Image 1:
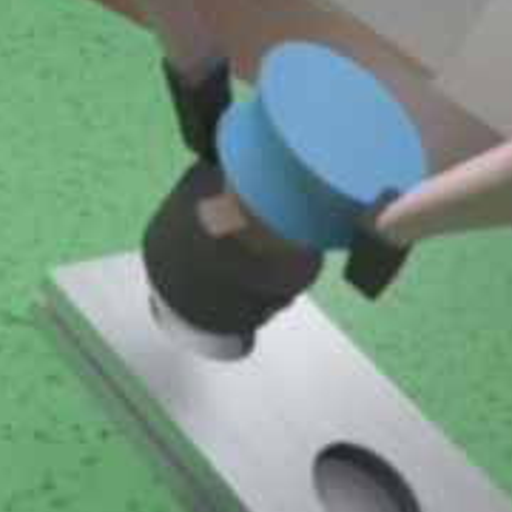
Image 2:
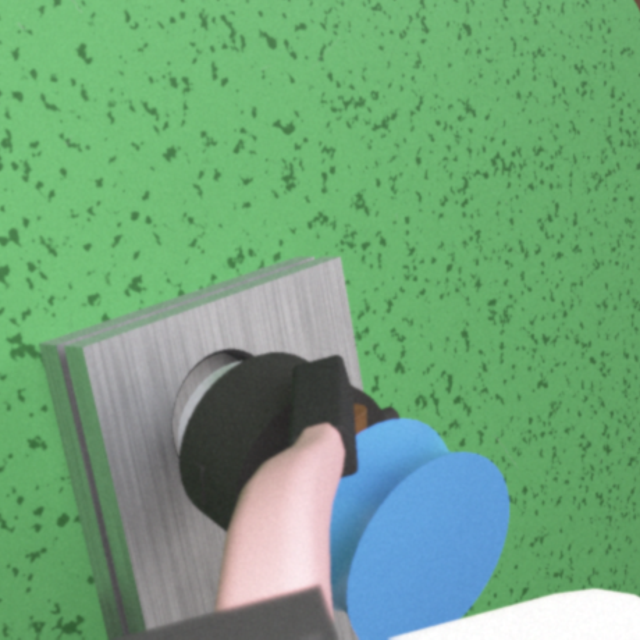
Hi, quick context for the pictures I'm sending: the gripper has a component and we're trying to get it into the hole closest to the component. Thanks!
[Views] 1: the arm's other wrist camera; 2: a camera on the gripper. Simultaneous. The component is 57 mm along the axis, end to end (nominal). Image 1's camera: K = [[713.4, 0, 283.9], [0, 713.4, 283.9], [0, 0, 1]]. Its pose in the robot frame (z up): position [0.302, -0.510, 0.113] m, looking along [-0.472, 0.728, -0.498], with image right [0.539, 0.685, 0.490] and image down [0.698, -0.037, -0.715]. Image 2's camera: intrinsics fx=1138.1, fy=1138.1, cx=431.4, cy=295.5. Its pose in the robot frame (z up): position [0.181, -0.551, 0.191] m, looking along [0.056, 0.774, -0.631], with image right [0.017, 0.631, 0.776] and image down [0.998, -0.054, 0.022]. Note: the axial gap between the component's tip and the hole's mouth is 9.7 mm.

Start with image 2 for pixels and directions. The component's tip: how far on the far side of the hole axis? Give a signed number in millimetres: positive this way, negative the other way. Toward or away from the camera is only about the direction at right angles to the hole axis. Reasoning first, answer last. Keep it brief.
Image 2: tip at (234, 421), hole at (228, 418)
Image 1: tip at (197, 285), hole at (204, 317)
Let g be the gap along the axis, d the offset away from image 2's camera, and s the offset downward in image 2
s ≈ 0.4 mm
In image 2 it looks 1.2 mm out along the axis: 0.66 g + 0.75 d = 1.2
In image 1 it looks -5.2 mm across the axis (right is positive): 0.78 d + 0.62 s = -5.2
Solving: g = 9.8 mm, d = -7.0 mm
So: -7.0
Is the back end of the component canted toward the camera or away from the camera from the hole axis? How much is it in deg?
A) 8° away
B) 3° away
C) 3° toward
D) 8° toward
C
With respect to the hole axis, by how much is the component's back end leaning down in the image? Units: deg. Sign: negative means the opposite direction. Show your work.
Tip at (234, 421)
50 mm back along its center line: (404, 535)
If it were straight, that would be at (436, 449)
The difference has a component of 89.5 px down in the image
At about 6.19 px/mm, that's 89.5 / 6.19 = 14.5 mm
Its back end leans asin(14.5 / 50) = 17° that way, so its tip points up in the image
So: +17
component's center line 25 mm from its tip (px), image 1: (253, 224)
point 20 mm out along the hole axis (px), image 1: (243, 255)
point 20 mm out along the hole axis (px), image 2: (297, 428)
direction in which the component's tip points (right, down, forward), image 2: [-0.67, -0.30, 0.68]
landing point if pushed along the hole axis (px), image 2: (201, 416)
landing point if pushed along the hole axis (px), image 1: (179, 315)
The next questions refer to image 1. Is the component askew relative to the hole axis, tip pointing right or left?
left
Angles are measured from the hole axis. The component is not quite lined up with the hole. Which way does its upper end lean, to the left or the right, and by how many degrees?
To the right, 8°
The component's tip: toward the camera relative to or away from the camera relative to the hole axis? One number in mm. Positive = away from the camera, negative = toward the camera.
-4.5
